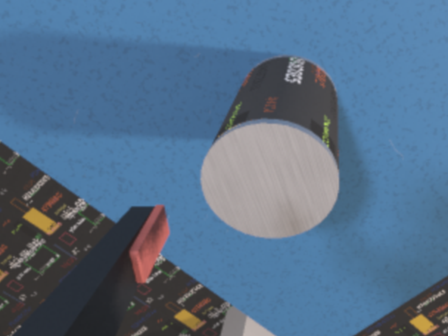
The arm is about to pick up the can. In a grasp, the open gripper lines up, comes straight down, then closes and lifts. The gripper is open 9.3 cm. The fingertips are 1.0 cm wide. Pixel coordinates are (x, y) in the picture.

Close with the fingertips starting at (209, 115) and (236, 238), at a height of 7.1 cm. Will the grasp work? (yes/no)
no
